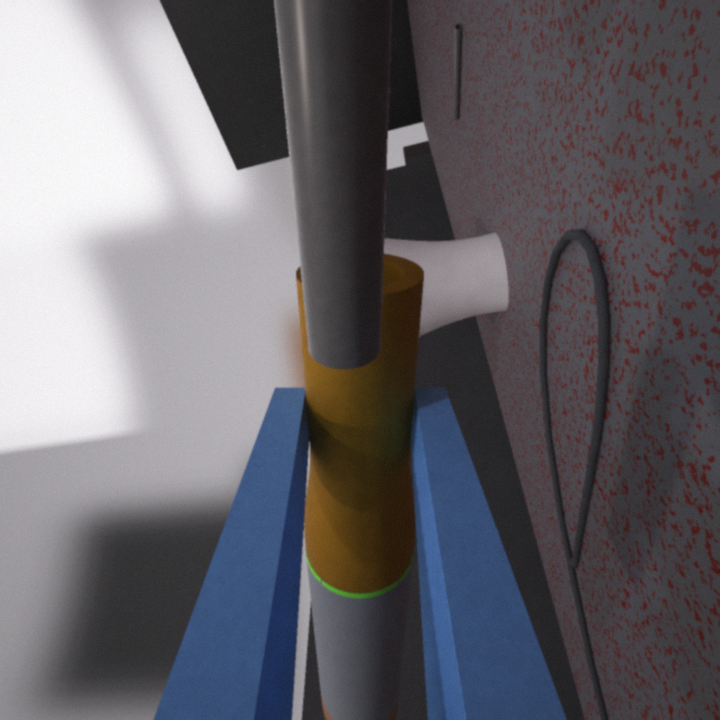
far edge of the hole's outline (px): [359, 257]
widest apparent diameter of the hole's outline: 89 px
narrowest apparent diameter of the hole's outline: 30 px
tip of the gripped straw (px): [344, 346]
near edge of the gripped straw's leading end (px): [344, 369]

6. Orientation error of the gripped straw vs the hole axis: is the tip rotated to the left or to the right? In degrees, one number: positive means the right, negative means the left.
0

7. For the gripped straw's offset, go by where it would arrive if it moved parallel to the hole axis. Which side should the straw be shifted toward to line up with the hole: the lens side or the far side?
the far side

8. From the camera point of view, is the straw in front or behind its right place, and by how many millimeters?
In front, 26.3 mm
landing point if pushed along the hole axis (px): [345, 372]
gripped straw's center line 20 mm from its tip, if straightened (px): [338, 58]

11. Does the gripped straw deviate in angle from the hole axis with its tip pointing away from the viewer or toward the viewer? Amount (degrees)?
away, 7 deg

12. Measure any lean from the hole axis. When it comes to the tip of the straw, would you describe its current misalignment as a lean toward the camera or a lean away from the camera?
Away
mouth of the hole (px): [359, 271]
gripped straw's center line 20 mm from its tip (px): [335, 57]
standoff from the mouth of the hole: 2.6 mm
